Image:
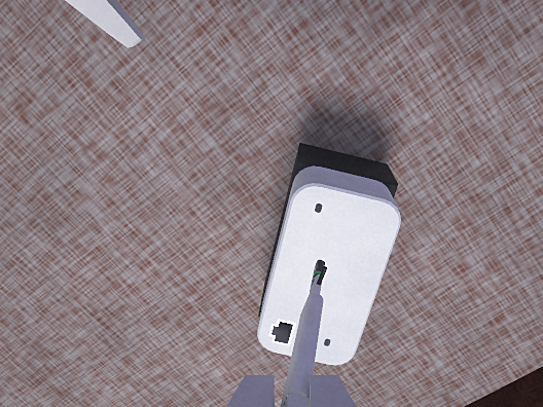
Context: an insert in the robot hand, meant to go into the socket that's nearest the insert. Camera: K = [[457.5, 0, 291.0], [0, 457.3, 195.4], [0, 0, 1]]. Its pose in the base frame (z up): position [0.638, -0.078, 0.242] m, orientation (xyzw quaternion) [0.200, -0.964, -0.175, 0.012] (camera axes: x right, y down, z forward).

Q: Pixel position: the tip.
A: (319,265)

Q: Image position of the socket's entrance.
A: (318,208)

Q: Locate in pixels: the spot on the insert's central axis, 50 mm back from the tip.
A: (298,382)

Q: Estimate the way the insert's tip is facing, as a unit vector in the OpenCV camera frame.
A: [0.15, -0.34, 0.93]

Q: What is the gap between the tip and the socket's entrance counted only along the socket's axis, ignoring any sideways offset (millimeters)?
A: 62 mm

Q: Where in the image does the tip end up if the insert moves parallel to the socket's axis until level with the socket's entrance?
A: (318,195)

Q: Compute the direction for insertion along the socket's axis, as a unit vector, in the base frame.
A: [0.00, 0.00, -1.00]

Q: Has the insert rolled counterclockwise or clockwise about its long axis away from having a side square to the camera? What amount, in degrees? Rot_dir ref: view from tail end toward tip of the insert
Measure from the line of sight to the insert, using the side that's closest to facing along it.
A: Can't tell exactly from this view: somewhere between 20° clockwise and 9° counterclockwise. I'd look again from closer, or from another side.

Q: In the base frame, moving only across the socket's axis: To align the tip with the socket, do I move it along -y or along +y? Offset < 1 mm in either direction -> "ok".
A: +y

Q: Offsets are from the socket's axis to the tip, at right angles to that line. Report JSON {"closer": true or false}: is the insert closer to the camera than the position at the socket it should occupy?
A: {"closer": true}

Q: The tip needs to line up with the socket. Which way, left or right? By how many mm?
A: 0 mm

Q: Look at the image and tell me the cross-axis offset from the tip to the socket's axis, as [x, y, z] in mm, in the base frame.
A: [-2.6, 5.2, 0.0]

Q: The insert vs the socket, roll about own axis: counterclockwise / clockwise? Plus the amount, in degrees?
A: Unclear from this view: probably between 17° clockwise and 12° counterclockwise. I'd look again from closer, or from another side.

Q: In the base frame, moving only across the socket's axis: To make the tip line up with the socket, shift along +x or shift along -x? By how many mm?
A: -x, 3 mm
